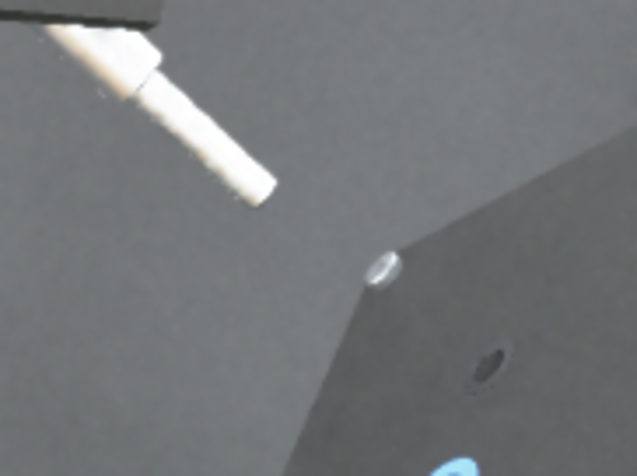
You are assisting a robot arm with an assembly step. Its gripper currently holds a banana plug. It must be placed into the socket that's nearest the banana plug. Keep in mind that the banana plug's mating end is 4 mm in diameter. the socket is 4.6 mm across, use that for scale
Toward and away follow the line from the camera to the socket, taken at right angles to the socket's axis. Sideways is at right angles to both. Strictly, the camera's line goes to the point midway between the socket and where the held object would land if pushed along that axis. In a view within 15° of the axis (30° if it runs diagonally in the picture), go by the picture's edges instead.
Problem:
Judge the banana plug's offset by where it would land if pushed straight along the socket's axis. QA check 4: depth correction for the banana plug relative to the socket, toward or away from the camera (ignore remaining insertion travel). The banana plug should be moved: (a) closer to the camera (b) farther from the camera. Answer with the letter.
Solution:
b
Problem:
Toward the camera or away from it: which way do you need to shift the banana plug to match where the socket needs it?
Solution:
Away
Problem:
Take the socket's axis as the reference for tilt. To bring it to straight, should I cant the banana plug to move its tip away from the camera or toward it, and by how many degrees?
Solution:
Tip away from the camera, 3°
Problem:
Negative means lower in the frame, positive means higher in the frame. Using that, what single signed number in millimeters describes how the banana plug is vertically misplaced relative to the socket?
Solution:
-2.8 mm
